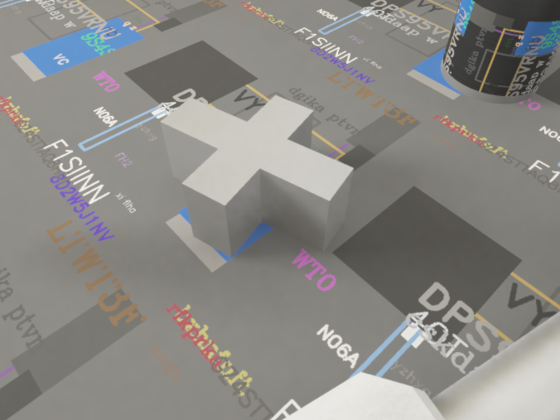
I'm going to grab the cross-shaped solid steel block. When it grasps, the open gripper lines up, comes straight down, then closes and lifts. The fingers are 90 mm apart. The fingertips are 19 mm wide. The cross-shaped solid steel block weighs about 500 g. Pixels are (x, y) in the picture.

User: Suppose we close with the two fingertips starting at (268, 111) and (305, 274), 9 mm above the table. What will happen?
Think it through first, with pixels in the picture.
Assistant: Way in: clear.
The fingers overlap it by 22 mm from their tips.
Width at the pads: 57 mm
Once gripped, the pads press on it about 15° from head-on.
Weight: about 500 g
Center of mass: (254, 172), 12 mm horizontally from the middle of where it's gripped
The pads can hold that.
Answer: It's held firmly, and lifts cleanly.
